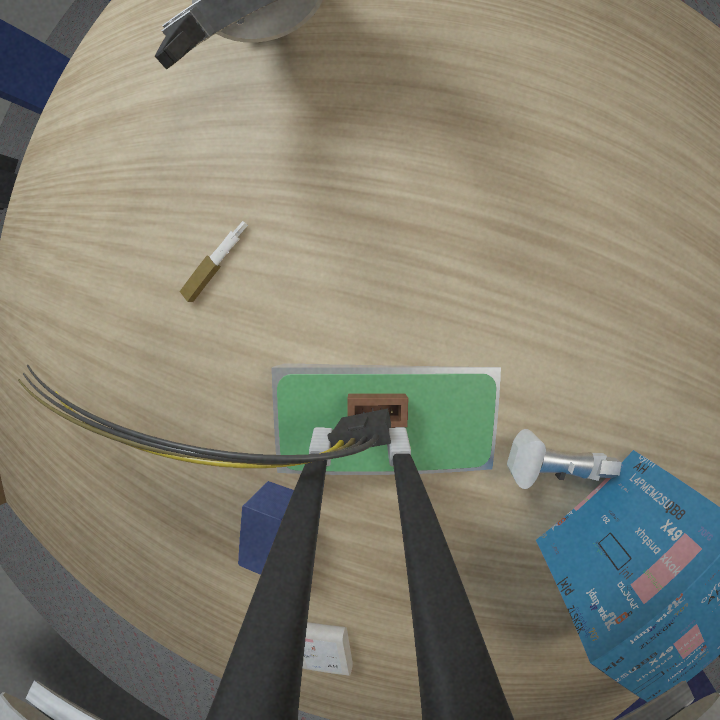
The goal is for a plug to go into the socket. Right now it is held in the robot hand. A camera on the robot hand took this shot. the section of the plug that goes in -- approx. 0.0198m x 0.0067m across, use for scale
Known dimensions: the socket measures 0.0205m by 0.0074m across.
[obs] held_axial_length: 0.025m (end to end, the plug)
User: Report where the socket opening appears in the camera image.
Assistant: (377, 413)

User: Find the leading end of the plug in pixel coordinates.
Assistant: (366, 420)

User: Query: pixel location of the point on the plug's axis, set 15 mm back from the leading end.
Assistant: (362, 431)

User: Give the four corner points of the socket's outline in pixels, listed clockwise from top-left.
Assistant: (354, 405), (401, 405), (400, 421), (354, 421)

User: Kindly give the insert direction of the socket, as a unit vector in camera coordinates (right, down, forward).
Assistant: [0.00, -0.09, 1.00]

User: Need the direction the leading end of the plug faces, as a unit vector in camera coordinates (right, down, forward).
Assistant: [0.13, -0.09, 0.99]

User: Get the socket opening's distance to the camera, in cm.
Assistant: 15.0 cm

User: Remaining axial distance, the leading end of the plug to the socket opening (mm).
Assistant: Hard to tell from nearly end-on: probably 2 to 18 mm. A side view would help.

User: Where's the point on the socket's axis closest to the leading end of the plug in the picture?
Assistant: (378, 418)

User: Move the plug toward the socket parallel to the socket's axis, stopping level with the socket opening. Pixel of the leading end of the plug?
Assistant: (366, 415)

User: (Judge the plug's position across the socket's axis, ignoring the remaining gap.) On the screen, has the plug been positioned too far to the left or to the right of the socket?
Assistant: It has been positioned too far to the left.

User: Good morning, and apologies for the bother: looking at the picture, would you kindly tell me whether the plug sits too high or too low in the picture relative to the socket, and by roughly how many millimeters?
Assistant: Too low, by 1 mm

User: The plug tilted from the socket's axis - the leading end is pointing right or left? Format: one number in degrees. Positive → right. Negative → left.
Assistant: 7

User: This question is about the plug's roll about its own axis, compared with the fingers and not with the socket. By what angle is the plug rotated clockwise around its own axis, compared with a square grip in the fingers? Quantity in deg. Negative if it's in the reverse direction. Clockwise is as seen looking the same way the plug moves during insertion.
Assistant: -13

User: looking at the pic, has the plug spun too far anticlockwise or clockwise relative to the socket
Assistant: anticlockwise
